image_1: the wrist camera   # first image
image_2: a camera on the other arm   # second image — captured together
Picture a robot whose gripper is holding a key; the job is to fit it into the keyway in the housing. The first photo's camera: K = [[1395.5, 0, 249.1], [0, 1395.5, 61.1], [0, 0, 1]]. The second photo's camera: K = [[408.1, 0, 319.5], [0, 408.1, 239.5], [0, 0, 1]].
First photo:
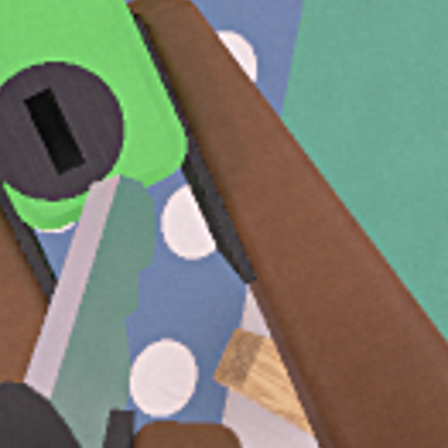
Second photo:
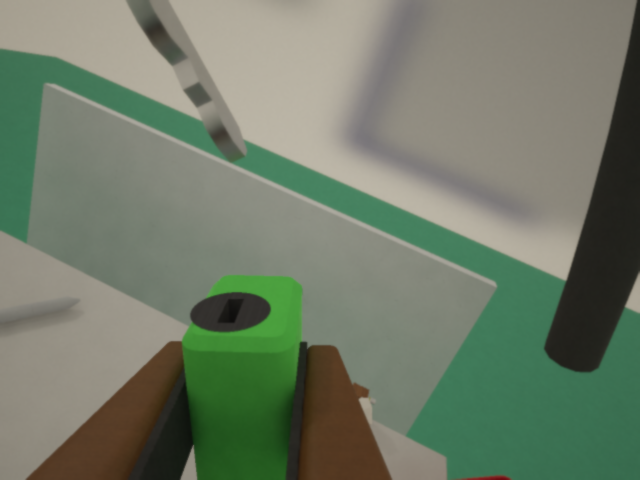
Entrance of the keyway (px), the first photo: [54, 131]
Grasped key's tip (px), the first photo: [134, 197]
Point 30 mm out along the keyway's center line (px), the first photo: [89, 194]
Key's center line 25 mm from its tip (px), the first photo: [70, 416]
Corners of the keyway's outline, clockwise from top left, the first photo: [22, 100], [50, 87], [85, 162], [58, 175]
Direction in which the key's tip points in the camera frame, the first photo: [0.09, -0.47, 0.88]
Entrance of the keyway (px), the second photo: [231, 310]
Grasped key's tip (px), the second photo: [238, 156]
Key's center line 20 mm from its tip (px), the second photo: [155, 14]
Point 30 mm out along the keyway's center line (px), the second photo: [220, 134]
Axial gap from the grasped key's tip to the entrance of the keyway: 27.1 mm
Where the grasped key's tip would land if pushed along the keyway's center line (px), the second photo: [246, 318]
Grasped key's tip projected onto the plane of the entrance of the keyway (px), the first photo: [94, 140]

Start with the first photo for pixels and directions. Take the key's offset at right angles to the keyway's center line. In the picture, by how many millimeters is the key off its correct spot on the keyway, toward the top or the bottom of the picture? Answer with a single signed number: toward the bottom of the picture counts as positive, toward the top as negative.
+1.0 mm

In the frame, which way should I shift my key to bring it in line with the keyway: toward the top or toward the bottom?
top

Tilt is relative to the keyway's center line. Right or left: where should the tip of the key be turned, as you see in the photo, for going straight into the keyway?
left

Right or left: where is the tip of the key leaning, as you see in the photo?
right

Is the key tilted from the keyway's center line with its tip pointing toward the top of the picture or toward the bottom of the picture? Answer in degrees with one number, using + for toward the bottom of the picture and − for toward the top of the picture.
-22

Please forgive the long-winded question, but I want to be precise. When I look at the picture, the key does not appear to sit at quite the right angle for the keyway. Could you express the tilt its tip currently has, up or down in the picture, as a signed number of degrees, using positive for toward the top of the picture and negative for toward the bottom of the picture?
+22°
